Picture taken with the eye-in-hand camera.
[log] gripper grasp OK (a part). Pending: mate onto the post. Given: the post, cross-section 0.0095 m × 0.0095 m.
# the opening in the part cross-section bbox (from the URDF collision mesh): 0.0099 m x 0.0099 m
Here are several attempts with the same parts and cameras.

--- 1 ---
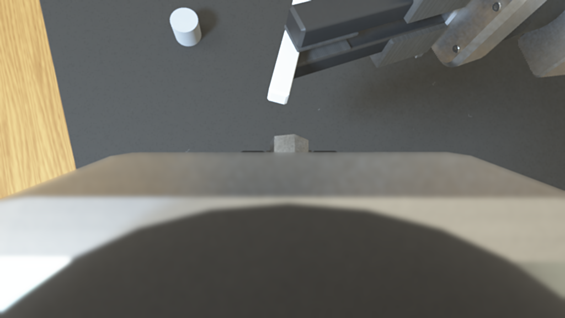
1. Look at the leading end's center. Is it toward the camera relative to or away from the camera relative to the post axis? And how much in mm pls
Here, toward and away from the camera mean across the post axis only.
Away, 18 mm
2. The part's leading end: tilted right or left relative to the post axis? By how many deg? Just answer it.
Left, 12°
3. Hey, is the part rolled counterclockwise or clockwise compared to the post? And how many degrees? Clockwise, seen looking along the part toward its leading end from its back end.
Clockwise, 7°
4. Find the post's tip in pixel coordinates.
[277, 98]
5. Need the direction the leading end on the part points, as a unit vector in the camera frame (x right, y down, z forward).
[0.01, -0.94, 0.34]
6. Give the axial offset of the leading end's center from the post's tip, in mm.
12 mm

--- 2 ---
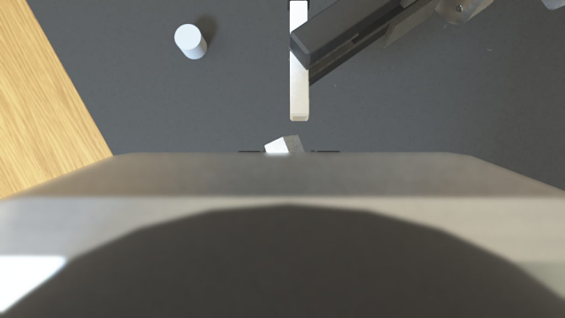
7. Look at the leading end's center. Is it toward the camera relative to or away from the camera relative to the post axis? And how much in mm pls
Toward, 1 mm
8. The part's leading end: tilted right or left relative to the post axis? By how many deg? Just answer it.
Left, 20°
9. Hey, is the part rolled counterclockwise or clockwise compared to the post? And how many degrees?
Clockwise, 8°
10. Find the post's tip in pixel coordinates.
[299, 118]
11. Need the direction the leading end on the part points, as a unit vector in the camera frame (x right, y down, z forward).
[-0.34, -0.92, 0.21]
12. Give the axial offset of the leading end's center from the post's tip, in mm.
13 mm

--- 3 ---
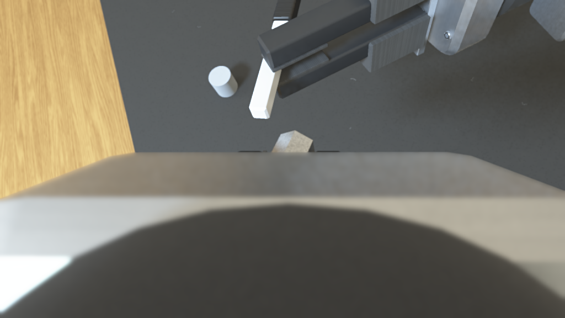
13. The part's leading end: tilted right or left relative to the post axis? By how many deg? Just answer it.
Right, 12°
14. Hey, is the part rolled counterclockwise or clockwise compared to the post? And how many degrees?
Counterclockwise, 4°
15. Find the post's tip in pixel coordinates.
[259, 114]
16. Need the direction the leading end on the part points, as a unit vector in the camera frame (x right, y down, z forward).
[0.38, -0.76, 0.52]
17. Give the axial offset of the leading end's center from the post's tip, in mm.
13 mm

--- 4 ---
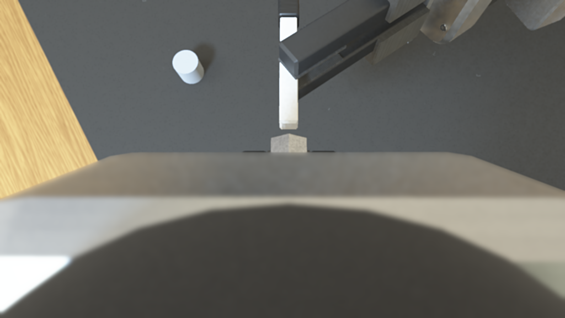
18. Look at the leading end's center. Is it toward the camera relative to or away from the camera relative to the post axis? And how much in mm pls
0 mm
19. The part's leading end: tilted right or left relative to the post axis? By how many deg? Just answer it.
0°
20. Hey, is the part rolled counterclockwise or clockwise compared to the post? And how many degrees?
0°
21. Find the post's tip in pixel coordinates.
[288, 126]
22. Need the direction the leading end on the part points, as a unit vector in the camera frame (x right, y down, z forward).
[0.01, -0.94, 0.34]
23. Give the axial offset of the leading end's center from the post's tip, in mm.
8 mm

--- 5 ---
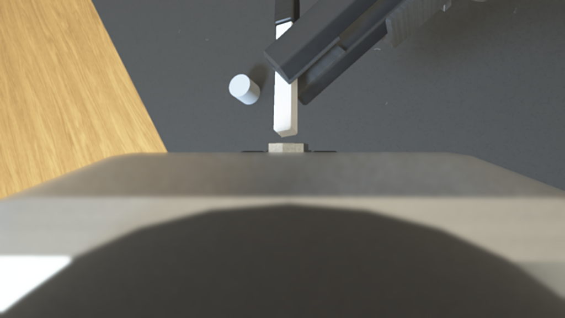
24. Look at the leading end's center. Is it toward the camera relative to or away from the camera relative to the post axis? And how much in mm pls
Toward, 1 mm
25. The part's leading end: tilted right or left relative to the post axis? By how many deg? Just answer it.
0°
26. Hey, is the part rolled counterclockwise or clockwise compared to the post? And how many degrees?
Clockwise, 6°
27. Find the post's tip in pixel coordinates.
[285, 133]
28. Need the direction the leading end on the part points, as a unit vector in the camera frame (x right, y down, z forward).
[0.01, -1.00, -0.01]
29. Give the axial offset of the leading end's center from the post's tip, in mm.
6 mm

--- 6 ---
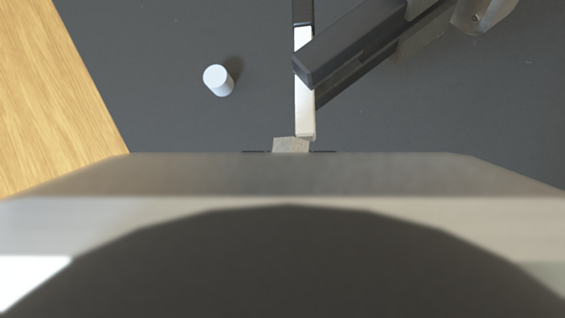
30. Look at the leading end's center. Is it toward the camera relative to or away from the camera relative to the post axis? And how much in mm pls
Toward, 1 mm
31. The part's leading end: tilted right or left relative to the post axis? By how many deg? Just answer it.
Right, 6°
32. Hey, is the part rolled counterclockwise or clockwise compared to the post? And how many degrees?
Clockwise, 9°
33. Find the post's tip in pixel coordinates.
[305, 139]
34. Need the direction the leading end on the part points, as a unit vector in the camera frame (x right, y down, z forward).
[0.11, -0.97, 0.22]
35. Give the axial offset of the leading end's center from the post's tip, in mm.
2 mm

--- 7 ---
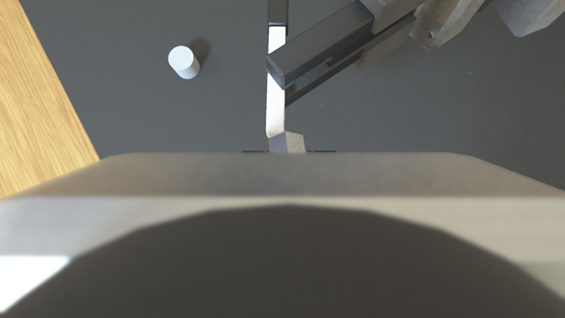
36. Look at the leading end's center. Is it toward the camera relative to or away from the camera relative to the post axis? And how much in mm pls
Toward, 8 mm
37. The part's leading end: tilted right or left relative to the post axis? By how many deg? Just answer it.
Left, 7°
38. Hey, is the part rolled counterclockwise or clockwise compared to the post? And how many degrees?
0°
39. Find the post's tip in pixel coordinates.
[275, 135]
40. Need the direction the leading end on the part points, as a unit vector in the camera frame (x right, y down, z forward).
[-0.10, -0.86, 0.50]
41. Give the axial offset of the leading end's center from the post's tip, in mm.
6 mm

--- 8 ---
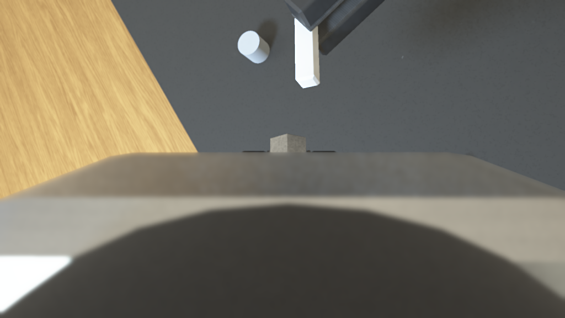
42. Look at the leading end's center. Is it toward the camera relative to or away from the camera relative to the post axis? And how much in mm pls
Away, 13 mm
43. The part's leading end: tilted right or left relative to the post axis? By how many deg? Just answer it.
0°
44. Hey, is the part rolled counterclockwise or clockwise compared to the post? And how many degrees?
Clockwise, 19°
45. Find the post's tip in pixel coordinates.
[307, 83]
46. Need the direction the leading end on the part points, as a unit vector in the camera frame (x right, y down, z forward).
[0.01, -0.94, 0.34]
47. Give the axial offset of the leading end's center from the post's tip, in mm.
25 mm
